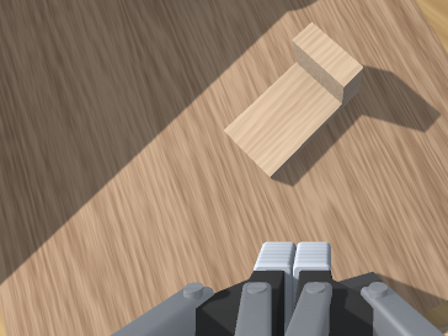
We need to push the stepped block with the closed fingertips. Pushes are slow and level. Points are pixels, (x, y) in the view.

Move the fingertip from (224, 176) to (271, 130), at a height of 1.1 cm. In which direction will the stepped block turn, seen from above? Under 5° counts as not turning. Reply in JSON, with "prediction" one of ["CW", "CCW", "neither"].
{"prediction": "neither"}
